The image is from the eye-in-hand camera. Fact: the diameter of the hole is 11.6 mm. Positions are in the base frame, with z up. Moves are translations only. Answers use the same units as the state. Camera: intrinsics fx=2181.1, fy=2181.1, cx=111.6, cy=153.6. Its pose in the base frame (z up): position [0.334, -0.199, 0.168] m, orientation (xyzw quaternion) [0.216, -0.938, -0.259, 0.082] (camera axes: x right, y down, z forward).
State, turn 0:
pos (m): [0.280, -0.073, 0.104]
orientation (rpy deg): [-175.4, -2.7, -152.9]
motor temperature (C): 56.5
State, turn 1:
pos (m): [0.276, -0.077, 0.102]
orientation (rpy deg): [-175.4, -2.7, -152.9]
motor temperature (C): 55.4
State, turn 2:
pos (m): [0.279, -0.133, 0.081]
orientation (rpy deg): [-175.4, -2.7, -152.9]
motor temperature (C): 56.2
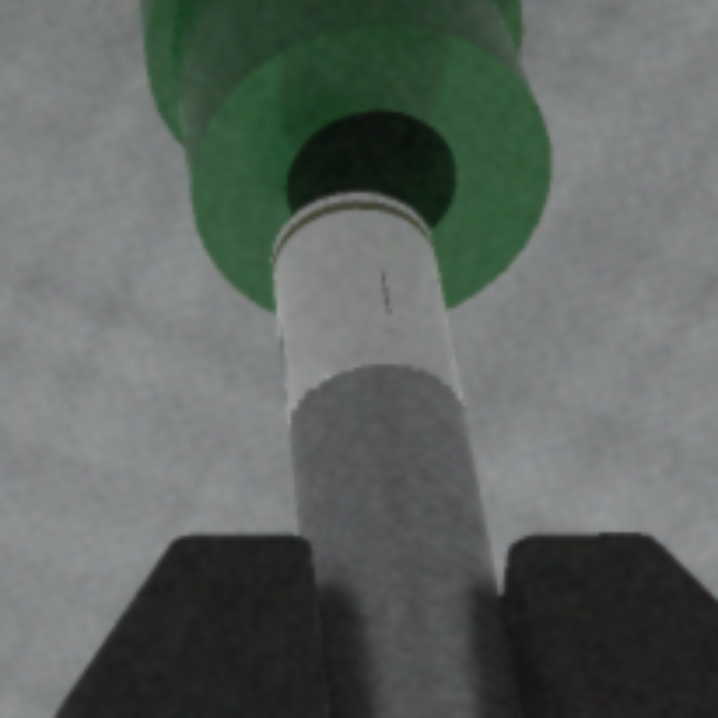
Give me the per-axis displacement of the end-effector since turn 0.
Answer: [-0.001, -0.060, -0.023]

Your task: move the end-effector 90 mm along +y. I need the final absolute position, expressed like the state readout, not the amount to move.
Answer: [0.279, -0.043, 0.081]

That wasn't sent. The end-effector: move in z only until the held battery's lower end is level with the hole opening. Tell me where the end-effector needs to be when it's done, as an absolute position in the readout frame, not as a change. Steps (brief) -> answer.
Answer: Now at [0.279, -0.133, 0.081]
Move by [0.000, 0.000, -0.006]
x: 0.279 + 0.000 = 0.279
y: -0.133 + 0.000 = -0.133
z: 0.081 - 0.006 = 0.075
Answer: [0.279, -0.133, 0.075]
